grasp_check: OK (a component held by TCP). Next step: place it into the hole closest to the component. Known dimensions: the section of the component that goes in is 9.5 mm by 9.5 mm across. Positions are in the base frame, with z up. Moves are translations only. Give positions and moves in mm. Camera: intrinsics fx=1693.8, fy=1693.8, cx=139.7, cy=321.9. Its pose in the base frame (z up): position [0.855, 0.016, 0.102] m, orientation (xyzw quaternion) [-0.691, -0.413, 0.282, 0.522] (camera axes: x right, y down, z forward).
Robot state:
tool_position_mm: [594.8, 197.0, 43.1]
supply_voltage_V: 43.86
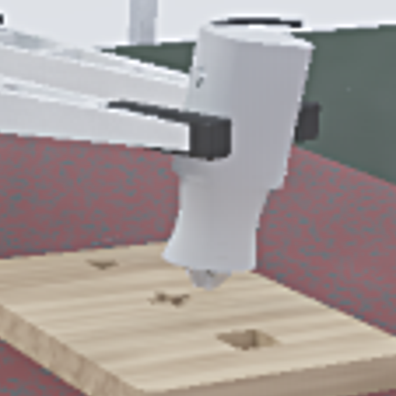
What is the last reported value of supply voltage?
43.86 V

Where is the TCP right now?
[594.8, 197.0, 43.1]
